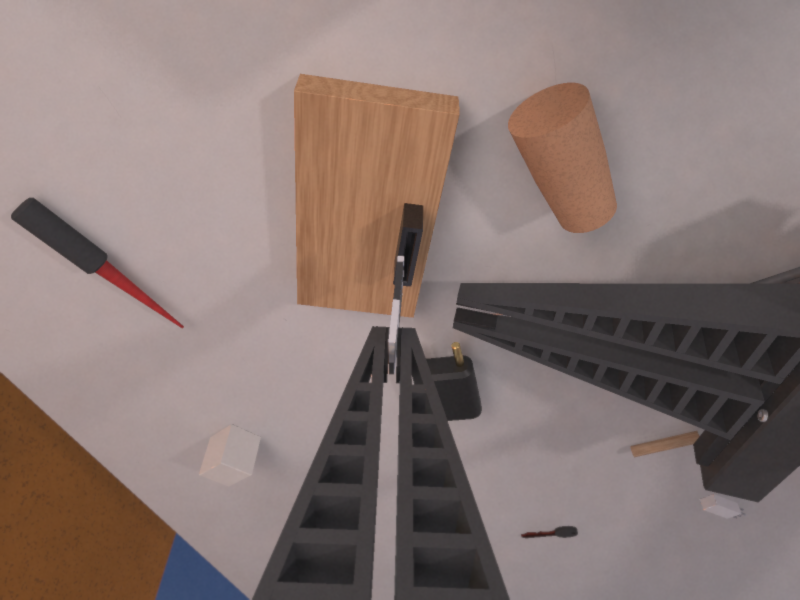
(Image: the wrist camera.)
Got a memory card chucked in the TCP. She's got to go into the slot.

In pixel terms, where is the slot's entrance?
[407, 258]

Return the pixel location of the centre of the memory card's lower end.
[400, 276]

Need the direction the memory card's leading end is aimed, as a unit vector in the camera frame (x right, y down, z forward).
[0.09, -0.85, 0.52]

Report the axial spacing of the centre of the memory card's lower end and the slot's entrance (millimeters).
13 mm

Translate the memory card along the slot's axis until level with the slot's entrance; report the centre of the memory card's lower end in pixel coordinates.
[401, 251]

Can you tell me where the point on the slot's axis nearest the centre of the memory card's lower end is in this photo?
[406, 283]

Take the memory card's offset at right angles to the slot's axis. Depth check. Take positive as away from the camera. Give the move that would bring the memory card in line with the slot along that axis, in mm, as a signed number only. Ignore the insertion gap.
+4

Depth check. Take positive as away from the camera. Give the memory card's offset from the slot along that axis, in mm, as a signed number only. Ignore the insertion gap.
-4

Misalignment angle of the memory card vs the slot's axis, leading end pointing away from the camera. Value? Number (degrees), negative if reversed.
-11

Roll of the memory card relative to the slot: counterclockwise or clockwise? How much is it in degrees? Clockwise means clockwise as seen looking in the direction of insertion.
counterclockwise, 6°

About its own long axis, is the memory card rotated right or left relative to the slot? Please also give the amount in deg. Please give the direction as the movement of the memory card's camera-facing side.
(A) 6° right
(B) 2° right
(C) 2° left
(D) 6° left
D

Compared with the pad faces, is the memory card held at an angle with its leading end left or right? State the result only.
right
